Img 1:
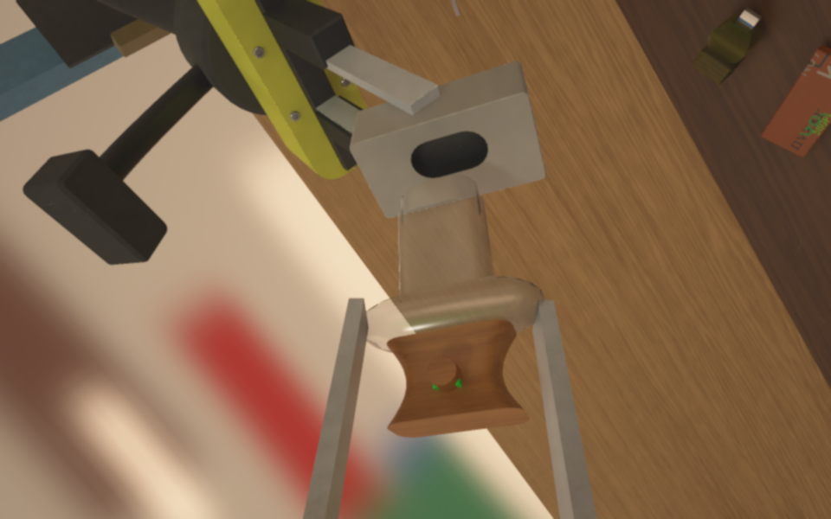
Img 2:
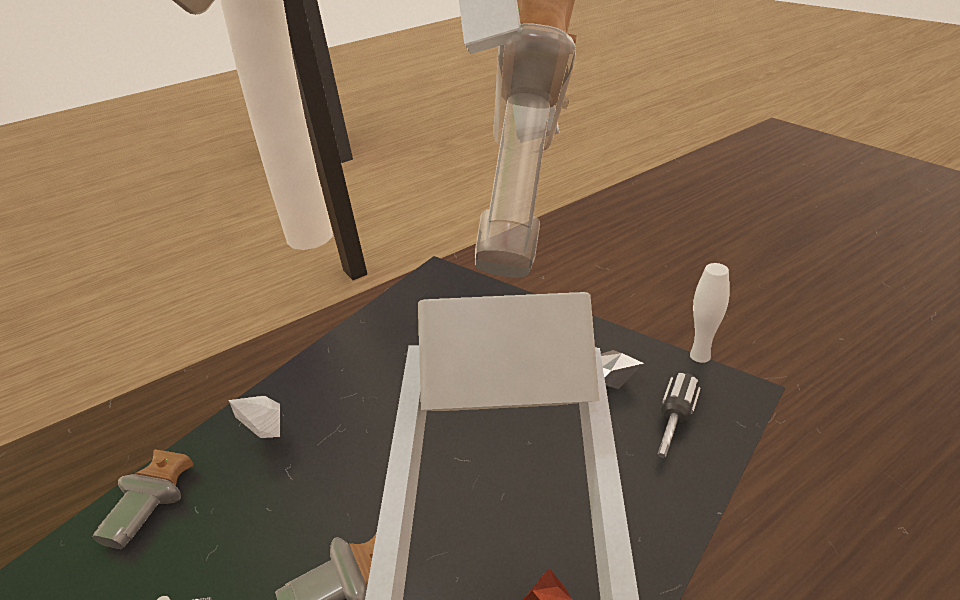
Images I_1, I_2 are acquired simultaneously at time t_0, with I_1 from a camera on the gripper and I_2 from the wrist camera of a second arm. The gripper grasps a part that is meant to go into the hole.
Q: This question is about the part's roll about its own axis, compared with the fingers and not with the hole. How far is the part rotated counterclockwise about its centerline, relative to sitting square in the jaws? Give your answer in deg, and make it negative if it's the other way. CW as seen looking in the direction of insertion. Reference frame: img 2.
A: 17

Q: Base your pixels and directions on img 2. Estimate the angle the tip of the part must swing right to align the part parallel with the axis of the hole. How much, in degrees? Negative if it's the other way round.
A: 12

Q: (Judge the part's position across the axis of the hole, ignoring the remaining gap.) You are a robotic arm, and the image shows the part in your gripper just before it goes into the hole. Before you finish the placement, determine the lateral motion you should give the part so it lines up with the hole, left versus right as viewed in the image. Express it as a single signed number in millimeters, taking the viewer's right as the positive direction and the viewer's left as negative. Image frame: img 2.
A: -4 mm

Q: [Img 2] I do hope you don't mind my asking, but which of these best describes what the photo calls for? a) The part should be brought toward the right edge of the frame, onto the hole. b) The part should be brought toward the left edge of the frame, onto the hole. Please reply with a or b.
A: b

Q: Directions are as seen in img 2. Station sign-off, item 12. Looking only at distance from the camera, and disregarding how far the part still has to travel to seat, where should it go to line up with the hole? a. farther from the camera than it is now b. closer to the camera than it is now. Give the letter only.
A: a

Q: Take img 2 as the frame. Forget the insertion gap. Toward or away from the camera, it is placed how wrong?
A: Too much toward the camera
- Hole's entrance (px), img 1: (449, 155)
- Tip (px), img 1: (439, 193)
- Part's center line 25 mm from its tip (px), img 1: (444, 261)
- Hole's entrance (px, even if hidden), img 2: (486, 320)
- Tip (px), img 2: (503, 264)
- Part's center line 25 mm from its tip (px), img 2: (519, 163)
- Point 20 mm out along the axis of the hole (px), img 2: (482, 237)
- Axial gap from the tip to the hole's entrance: 12 mm
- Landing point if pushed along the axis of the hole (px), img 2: (506, 316)
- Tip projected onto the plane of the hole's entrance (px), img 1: (439, 169)

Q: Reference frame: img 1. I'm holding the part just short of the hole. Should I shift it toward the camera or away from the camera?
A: I should shift it toward the camera.

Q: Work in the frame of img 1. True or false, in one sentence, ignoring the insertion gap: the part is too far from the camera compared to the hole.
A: True, it is too far from the camera.
